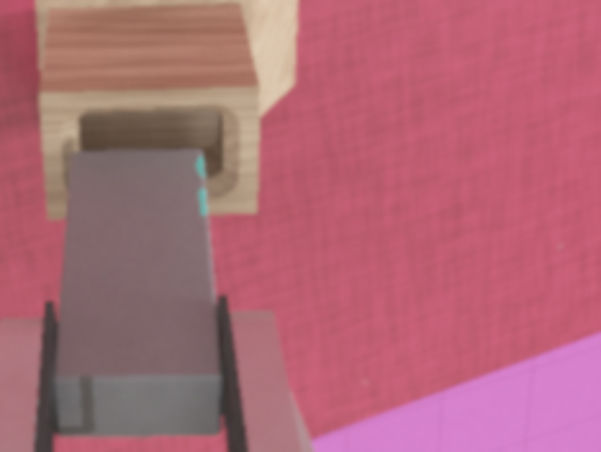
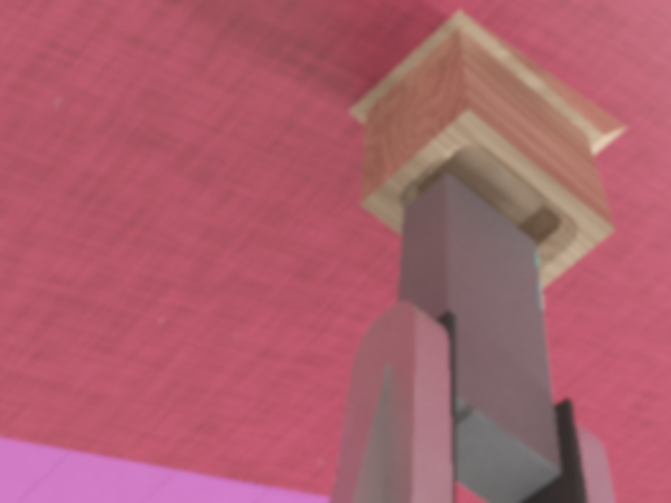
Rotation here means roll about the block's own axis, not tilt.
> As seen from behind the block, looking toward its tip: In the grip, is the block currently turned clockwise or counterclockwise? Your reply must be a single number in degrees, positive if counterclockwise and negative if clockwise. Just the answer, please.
0

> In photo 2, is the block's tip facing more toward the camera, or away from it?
Away

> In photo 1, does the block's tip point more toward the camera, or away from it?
Away
